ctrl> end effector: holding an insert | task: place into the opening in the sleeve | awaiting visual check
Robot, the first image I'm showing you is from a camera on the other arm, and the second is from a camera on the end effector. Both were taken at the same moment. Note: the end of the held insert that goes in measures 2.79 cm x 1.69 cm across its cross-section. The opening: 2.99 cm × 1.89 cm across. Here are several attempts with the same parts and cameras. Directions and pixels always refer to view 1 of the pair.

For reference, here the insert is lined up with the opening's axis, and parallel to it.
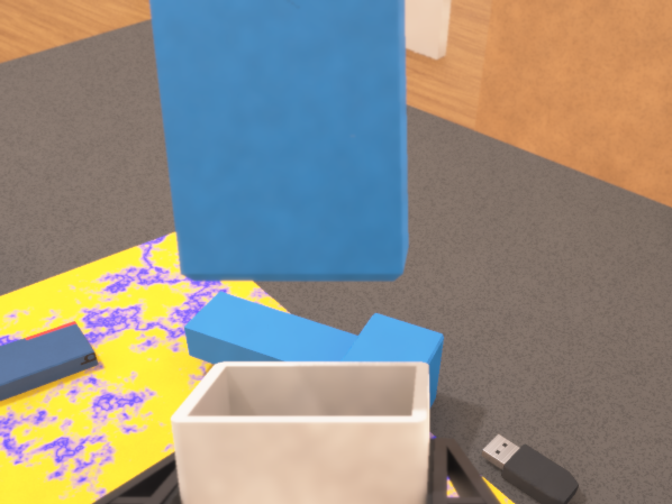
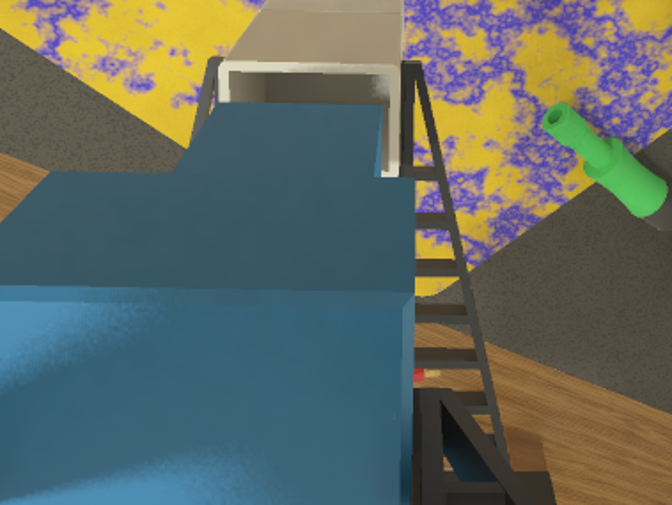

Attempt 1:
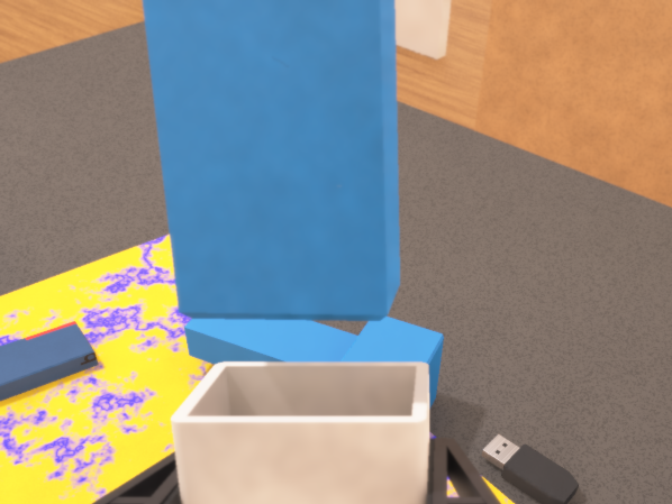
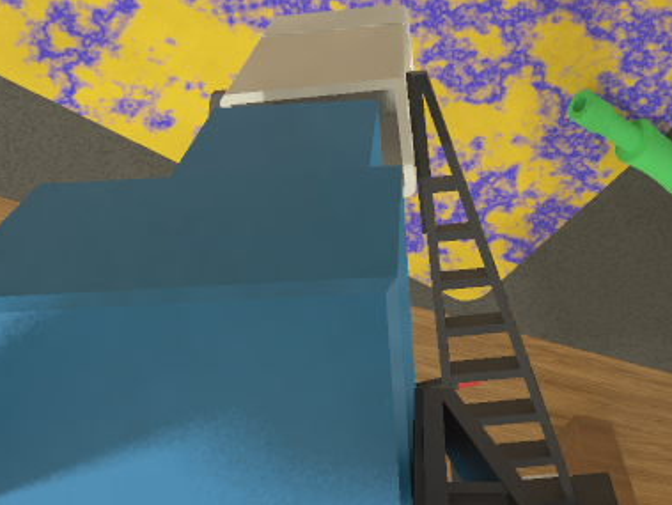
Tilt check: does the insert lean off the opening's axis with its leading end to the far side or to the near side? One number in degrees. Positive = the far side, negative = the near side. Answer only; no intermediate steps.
0
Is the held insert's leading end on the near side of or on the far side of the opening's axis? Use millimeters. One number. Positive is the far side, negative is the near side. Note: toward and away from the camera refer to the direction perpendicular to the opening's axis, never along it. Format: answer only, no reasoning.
3.5
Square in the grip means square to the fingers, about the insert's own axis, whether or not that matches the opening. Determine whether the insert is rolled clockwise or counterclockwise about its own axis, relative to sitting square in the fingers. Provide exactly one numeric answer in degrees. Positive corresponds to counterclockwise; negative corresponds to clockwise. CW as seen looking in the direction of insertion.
4
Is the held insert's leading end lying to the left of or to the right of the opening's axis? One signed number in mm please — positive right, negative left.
-1.2
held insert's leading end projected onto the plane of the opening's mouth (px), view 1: [302, 380]

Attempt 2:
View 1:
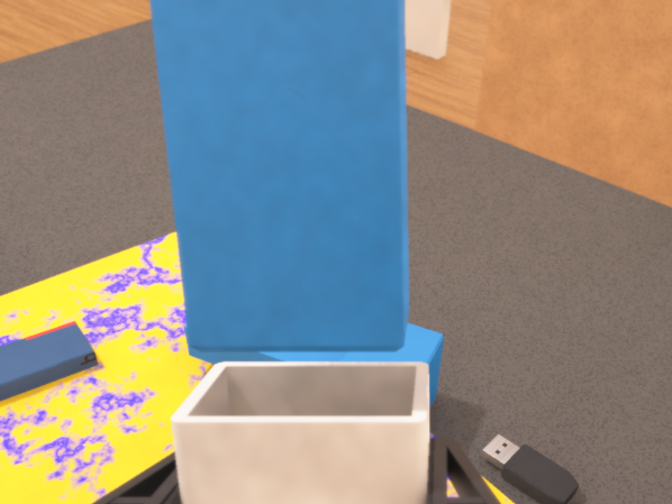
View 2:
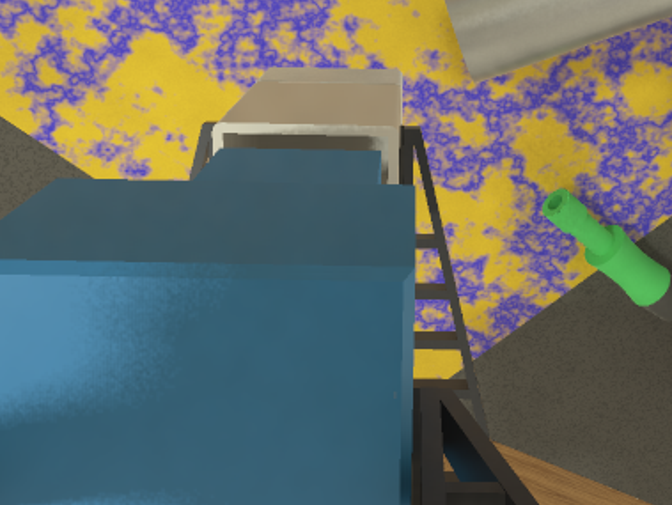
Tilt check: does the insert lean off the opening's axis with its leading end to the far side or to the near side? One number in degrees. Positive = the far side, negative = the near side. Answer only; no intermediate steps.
0
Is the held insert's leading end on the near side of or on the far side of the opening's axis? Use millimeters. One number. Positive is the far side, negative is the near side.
0.1
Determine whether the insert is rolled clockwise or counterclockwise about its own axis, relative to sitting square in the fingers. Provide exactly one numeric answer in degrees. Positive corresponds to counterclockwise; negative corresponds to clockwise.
0
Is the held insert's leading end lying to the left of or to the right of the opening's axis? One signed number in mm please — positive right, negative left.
0.0
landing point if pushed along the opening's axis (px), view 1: [311, 388]

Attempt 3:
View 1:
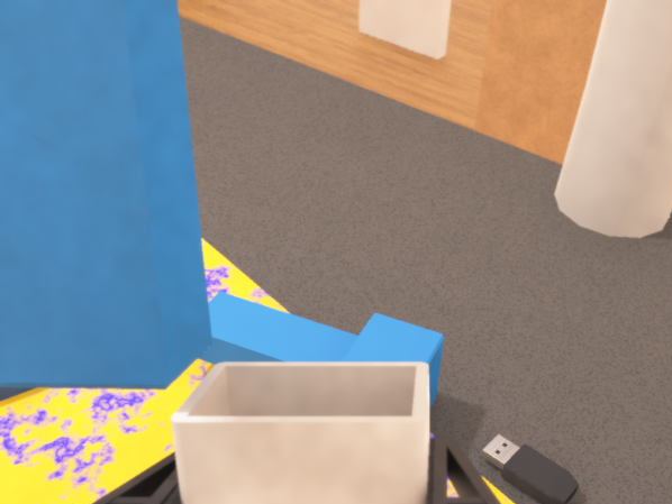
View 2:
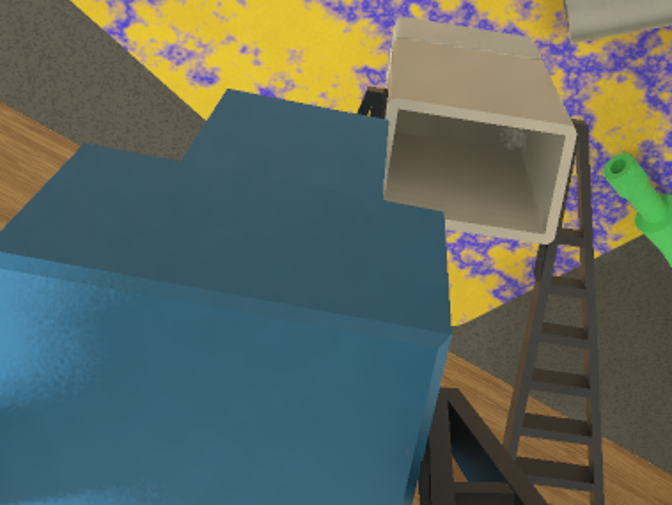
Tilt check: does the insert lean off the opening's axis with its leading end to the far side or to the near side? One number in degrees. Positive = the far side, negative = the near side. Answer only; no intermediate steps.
0
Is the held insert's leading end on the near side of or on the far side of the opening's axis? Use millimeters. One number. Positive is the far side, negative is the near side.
10.3
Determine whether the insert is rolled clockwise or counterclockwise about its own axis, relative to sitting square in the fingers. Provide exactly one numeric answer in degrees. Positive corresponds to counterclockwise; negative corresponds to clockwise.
-10
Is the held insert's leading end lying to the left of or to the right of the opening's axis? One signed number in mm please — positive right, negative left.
-28.8
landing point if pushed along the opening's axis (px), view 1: [100, 388]
